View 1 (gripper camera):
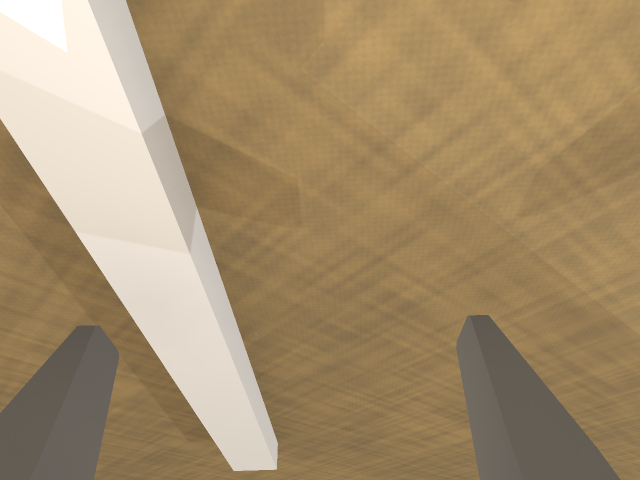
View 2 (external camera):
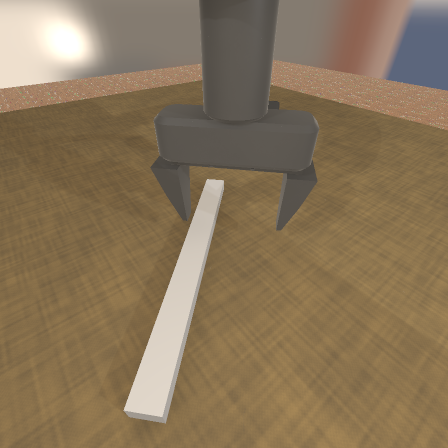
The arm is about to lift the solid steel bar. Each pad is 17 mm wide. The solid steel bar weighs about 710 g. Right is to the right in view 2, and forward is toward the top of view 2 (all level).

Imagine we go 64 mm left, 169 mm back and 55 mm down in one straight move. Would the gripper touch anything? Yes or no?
Yes
